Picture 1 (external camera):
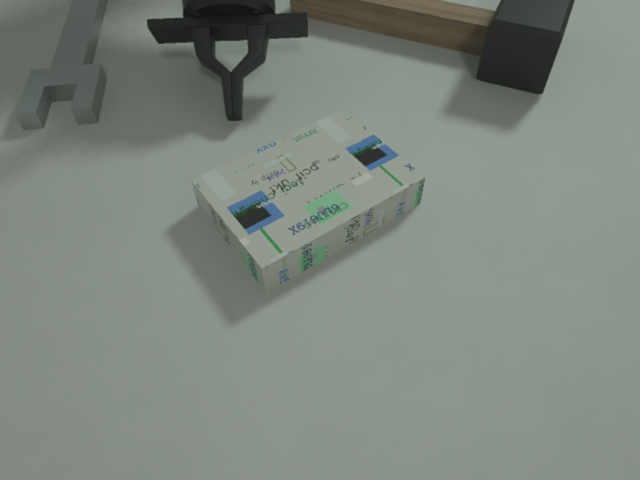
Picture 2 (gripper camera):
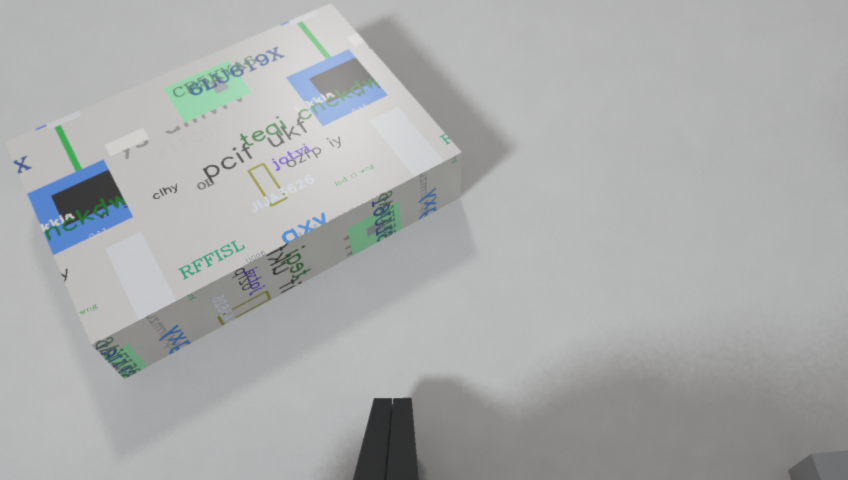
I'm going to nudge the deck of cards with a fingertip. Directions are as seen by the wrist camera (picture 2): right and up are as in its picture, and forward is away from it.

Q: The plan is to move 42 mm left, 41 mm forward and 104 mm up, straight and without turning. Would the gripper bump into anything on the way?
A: Yes.
